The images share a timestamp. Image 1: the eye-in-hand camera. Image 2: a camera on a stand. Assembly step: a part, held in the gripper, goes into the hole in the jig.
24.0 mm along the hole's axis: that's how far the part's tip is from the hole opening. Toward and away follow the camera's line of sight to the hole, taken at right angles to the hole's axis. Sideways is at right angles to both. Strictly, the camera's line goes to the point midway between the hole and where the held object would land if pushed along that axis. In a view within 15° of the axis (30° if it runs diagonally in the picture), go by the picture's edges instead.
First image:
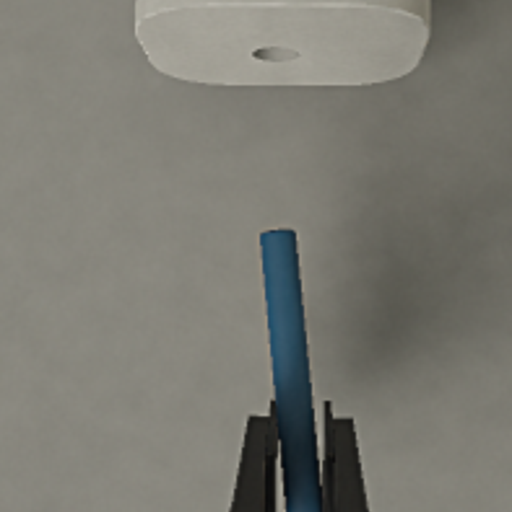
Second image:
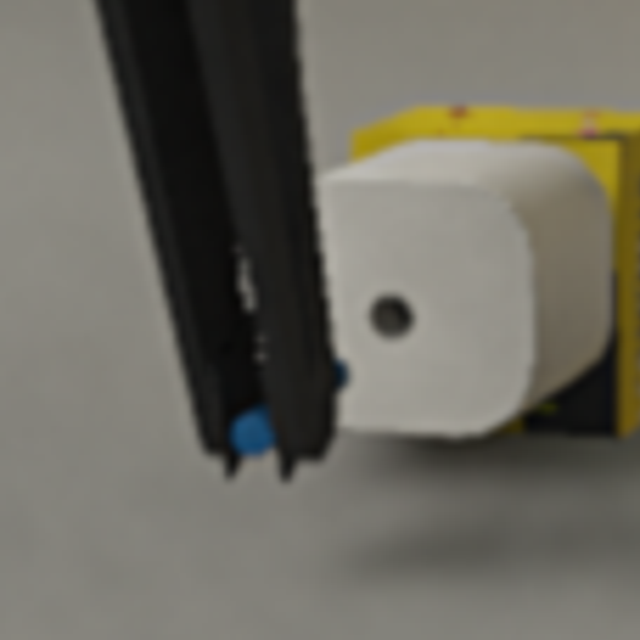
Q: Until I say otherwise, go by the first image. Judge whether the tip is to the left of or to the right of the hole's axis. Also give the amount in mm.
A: right, 1 mm
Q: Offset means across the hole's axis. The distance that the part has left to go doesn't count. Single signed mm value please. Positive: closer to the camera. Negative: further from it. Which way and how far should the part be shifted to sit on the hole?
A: 3
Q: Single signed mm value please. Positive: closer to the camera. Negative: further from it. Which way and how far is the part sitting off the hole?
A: -3
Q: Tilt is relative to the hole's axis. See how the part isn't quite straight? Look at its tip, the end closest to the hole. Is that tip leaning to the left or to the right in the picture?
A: Left
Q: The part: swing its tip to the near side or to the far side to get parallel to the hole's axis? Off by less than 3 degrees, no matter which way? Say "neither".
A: neither
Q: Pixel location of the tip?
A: x=277, y=231
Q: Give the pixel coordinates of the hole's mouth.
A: x=275, y=54
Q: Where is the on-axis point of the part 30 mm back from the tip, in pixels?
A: x=299, y=460
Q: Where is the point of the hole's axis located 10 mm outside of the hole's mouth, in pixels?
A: x=274, y=125
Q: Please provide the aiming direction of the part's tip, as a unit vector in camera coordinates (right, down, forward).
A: [-0.09, -0.98, 0.19]
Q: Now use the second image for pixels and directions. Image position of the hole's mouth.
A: x=391, y=317
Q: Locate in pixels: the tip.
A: x=332, y=374
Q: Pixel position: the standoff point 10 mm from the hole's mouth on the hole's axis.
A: x=366, y=330
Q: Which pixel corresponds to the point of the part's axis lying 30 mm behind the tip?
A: x=272, y=422
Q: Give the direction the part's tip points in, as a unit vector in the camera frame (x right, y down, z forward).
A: [0.24, -0.11, 0.96]
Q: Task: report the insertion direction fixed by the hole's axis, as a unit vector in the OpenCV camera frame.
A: [0.35, -0.11, 0.93]
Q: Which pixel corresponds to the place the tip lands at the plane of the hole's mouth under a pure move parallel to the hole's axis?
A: x=395, y=340
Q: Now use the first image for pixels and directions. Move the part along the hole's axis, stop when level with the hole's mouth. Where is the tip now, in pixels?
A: x=280, y=61
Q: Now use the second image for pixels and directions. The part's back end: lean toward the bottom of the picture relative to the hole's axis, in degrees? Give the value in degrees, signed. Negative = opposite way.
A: 3.0
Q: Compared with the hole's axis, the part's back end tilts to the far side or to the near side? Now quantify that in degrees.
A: near side, 5.6 degrees
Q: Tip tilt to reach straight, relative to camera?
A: 5.6° toward the camera.
